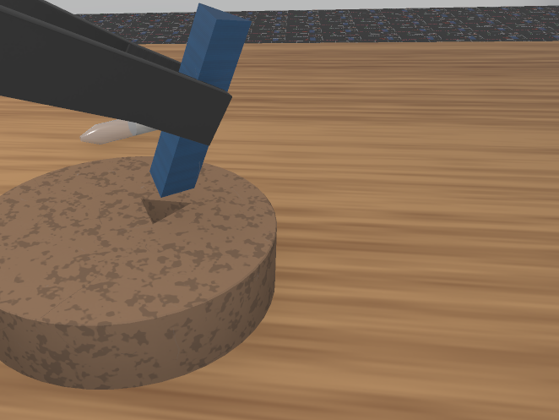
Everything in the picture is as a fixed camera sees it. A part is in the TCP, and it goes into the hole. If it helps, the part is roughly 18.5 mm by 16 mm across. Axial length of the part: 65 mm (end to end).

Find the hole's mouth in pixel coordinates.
[162, 207]
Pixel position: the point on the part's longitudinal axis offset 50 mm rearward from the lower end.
[208, 59]
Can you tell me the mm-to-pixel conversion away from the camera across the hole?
1.3
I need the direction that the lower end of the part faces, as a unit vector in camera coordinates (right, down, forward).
[-0.28, 0.84, 0.47]
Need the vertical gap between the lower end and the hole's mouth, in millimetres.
8.8 mm
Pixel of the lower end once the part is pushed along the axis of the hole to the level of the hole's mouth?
[169, 205]
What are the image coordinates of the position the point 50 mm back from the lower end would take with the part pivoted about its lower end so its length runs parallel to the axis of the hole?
[158, 51]
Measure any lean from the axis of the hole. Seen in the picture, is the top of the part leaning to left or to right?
right
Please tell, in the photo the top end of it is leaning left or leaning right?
right
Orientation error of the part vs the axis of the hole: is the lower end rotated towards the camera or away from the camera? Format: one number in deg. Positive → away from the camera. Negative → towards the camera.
3.5
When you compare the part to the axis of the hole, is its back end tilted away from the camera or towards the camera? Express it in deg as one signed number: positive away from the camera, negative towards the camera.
-3.5
